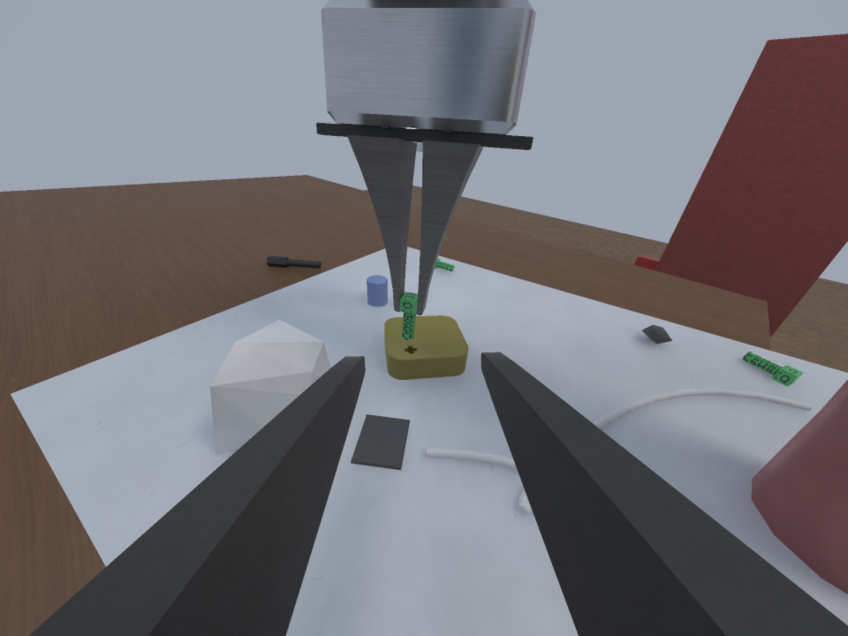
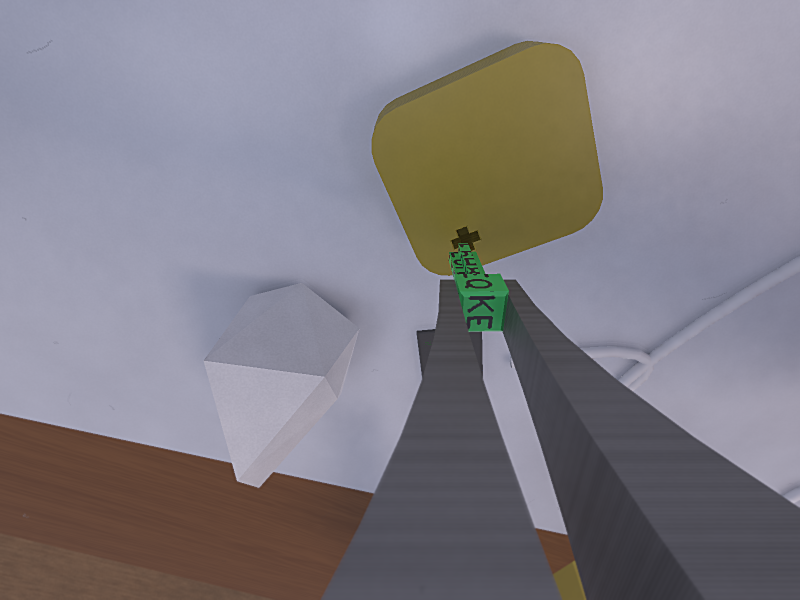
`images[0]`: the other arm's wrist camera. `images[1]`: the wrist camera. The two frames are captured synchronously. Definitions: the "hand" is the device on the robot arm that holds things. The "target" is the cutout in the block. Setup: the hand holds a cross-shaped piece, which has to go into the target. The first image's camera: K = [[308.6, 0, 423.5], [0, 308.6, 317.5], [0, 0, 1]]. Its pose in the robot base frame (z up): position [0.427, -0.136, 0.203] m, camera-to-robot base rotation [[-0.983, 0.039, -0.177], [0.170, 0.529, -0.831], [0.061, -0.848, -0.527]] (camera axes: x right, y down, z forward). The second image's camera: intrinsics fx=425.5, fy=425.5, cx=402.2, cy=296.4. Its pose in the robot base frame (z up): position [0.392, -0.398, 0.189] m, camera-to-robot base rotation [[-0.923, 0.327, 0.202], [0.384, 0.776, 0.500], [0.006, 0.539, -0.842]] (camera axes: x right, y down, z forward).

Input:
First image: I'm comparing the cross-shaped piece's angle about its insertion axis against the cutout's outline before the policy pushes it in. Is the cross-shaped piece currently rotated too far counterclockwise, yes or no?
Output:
No.
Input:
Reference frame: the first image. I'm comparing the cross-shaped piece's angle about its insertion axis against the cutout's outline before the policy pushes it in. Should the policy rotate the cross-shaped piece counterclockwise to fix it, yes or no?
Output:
Yes.
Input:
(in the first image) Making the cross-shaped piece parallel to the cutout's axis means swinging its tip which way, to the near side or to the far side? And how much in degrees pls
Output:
far side, 2°
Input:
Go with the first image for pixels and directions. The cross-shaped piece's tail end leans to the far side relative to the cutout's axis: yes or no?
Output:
yes
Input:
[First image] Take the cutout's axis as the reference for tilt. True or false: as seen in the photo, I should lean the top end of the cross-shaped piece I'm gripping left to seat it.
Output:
True
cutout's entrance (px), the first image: [410, 349]
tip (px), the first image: [407, 337]
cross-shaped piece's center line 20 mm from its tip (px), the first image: [409, 315]
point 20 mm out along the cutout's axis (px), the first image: [411, 328]
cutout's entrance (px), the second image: [465, 240]
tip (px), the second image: [462, 255]
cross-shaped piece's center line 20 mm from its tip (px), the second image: [472, 284]
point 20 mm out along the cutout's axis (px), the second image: [474, 267]
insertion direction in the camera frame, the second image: [-0.01, -0.54, 0.84]
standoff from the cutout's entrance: 11.2 mm
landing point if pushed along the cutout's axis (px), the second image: [458, 241]
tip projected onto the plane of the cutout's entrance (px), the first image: [407, 349]
